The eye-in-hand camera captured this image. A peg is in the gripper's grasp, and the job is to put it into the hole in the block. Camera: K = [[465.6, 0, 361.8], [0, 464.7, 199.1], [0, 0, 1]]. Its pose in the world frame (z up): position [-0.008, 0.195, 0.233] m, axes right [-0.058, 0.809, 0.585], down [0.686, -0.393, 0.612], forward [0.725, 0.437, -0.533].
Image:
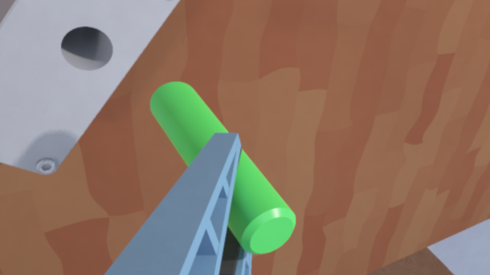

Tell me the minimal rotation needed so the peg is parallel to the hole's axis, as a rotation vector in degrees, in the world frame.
[0, 0, 0]
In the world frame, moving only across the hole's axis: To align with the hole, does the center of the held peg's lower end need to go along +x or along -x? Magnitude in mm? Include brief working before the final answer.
Move right ≈ -16.1 mm, along [-0.07, 1.00, 0.00]
Move toward the bottom of the picture ≈ -6.8 mm, along [1.00, 0.07, 0.00]
x: -16.1 × -0.07 + -6.8 × 1.0 = -5.7 mm
Answer: 5.7 mm -x
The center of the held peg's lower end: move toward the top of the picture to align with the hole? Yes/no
yes
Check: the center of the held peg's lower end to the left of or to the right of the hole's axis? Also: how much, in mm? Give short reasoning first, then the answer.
Tip at (172, 100), hole at (87, 49)
Gap along the axis ≈ 39.8 mm
Pushed straight in, it lands at (136, 51)
Its miss has a component of 43.6 px right
Scale that way ≈ 2.71 px/mm
Offset = 43.6 / 2.71 = 16.1 mm
Answer: 16.1 mm right
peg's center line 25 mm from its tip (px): (200, 138)
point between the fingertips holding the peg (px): (236, 169)
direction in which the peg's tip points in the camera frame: [-0.58, -0.61, 0.53]
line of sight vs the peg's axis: 35 deg
